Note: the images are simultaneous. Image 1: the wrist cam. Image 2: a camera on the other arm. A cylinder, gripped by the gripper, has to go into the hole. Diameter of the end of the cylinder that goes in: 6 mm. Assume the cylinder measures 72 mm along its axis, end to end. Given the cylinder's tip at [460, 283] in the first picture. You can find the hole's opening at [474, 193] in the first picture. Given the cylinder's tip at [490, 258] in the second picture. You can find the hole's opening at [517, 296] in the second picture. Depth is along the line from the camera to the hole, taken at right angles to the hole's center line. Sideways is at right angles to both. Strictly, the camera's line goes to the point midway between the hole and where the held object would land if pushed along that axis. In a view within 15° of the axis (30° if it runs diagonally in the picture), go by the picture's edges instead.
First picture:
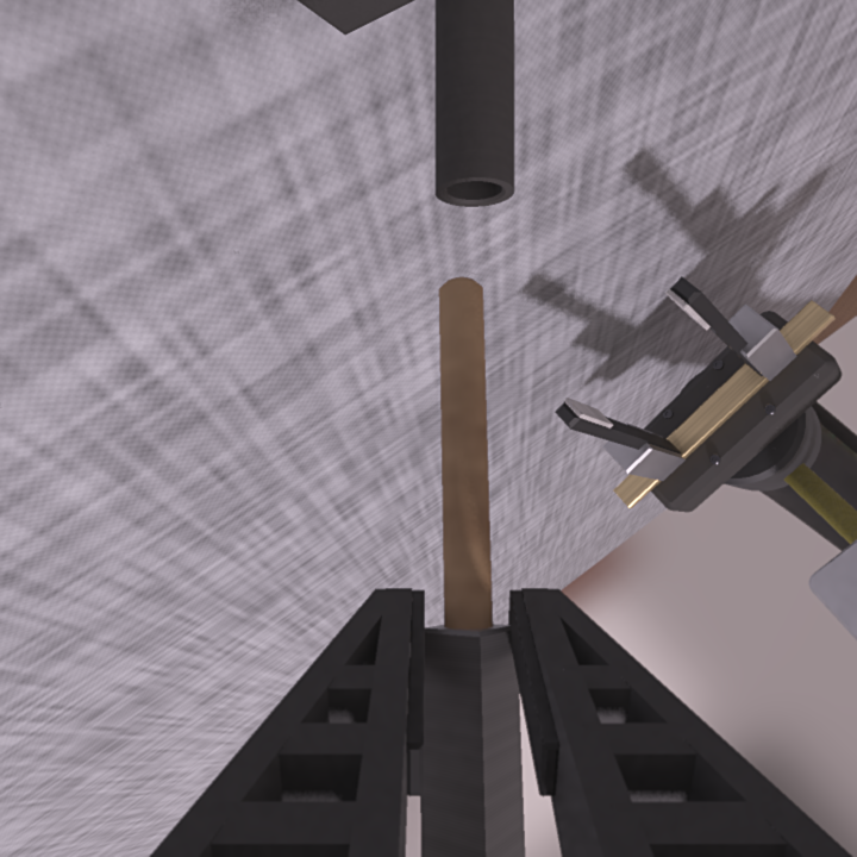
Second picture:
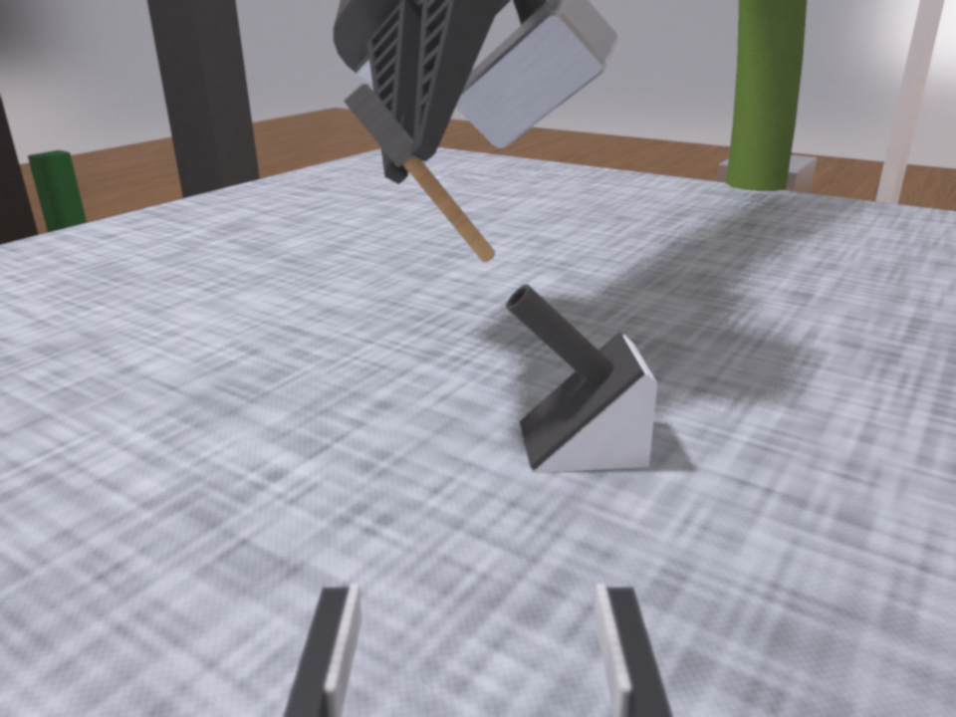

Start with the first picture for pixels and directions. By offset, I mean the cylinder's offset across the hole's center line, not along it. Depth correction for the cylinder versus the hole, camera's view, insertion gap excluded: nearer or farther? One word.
farther
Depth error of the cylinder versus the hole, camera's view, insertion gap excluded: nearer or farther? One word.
nearer
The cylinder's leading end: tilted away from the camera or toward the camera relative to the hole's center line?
away
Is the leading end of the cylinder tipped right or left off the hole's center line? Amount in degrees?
left, 1°
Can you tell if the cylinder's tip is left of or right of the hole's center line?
left
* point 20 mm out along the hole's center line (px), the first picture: [474, 330]
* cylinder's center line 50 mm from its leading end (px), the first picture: [469, 675]
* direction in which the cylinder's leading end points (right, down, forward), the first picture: [-0.01, -0.98, 0.19]
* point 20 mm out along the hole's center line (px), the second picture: [477, 259]
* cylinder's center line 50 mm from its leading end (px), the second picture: [398, 145]
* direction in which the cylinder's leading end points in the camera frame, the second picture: [0.63, 0.74, 0.26]
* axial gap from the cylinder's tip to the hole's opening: 15 mm
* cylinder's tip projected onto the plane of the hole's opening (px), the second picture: [519, 285]
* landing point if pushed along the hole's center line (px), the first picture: [460, 174]
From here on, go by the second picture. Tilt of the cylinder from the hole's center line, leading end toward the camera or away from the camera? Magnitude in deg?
toward, 7°
